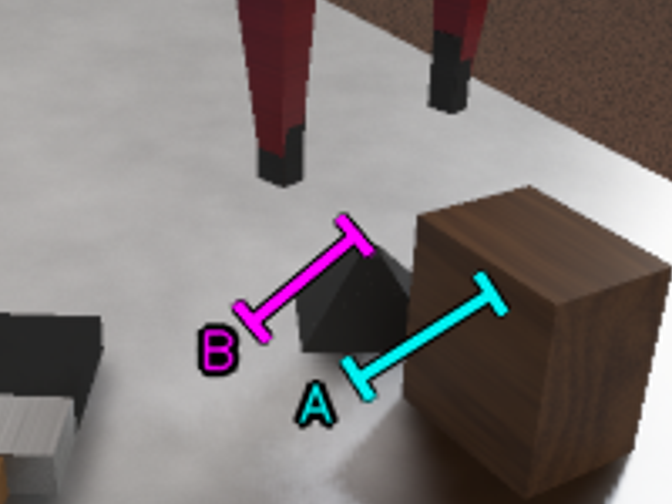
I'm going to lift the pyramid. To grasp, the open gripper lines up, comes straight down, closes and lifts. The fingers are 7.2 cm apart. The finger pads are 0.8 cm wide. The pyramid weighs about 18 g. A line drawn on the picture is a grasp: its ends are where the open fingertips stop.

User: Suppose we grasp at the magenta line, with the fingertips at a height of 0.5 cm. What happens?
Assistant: It slips out of the fingers as they lift.
